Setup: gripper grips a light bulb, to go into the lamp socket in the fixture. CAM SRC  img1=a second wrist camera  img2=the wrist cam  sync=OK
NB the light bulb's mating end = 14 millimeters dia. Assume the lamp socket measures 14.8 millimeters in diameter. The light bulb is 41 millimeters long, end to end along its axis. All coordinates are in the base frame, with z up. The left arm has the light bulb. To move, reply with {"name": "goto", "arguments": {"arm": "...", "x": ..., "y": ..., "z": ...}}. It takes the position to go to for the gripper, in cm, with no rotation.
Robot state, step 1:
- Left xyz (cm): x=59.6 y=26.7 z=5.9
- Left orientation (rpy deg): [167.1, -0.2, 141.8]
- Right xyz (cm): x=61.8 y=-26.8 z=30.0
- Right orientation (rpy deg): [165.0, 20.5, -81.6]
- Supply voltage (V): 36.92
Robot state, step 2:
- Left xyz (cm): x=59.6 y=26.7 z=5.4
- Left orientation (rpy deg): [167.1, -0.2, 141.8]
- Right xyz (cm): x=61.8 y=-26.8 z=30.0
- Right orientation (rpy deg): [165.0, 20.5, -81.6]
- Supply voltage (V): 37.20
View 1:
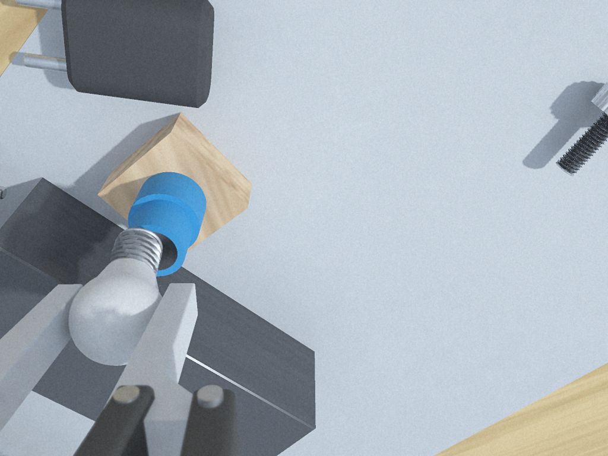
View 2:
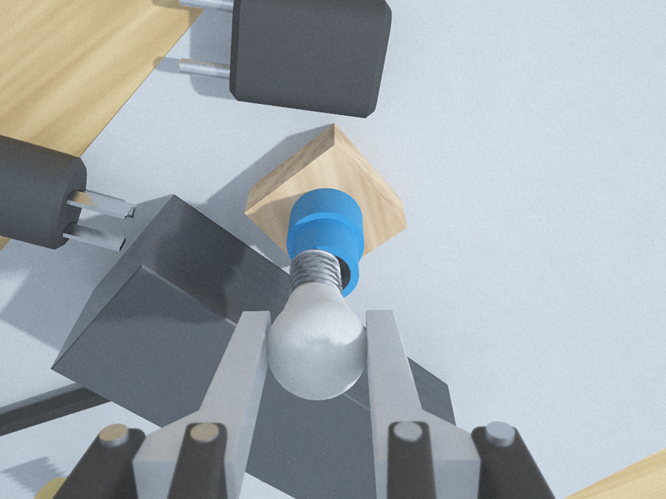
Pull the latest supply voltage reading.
37.20 V
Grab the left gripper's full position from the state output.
x=59.6 y=26.7 z=5.4
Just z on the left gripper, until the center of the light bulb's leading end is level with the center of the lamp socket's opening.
{"name": "goto", "arguments": {"arm": "left", "x": 59.6, "y": 26.7, "z": 5.1}}
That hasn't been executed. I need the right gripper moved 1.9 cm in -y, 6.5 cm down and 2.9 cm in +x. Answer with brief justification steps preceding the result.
Now at x=61.8 y=-26.8 z=30.0
Move by x=2.9 y=-1.9 z=-6.5
x: 61.8 + 2.9 = 64.7
y: -26.8 - 1.9 = -28.7
z: 30.0 - 6.5 = 23.5
=> {"name": "goto", "arguments": {"arm": "right", "x": 64.7, "y": -28.7, "z": 23.5}}
